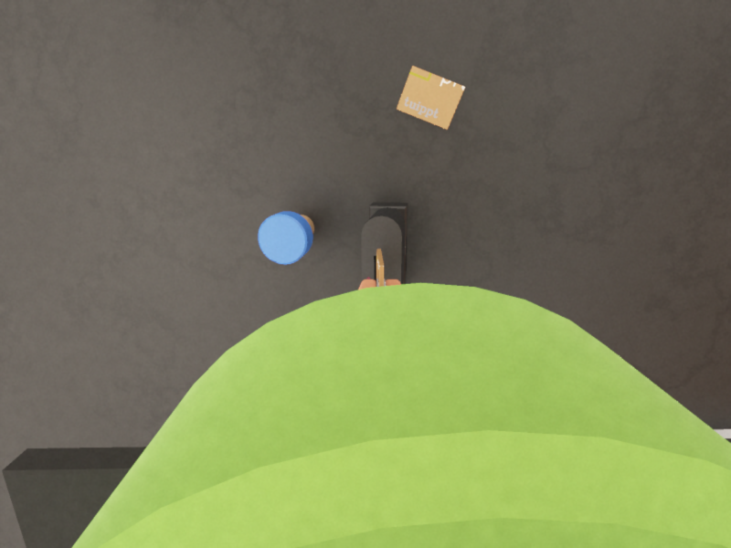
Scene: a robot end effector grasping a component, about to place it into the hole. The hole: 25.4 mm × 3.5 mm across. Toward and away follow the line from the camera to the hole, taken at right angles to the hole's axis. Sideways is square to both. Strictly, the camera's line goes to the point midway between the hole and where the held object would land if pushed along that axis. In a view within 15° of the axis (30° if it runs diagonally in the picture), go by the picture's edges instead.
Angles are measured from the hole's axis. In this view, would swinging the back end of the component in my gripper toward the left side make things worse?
No

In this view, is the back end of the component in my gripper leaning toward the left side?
No

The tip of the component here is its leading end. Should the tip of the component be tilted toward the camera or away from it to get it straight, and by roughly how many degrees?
Toward the camera, 4°

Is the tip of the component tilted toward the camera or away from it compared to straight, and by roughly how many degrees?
Away from the camera, 4°

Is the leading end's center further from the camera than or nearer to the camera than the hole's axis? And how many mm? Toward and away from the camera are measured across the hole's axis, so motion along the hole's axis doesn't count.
6.2 mm nearer

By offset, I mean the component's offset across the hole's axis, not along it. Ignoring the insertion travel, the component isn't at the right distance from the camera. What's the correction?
Move it farther from the camera.

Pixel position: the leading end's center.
[378, 272]

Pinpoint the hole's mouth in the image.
[377, 279]

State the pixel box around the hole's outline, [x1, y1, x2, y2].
[373, 255, 380, 301]

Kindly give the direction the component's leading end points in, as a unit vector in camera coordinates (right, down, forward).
[-0.02, -0.28, 0.96]

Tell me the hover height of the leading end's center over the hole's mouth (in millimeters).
6.9

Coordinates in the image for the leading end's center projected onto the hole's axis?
[375, 283]

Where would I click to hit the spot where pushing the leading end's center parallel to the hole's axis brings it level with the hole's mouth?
[380, 268]

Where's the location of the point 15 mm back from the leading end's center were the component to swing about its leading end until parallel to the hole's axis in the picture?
[375, 281]
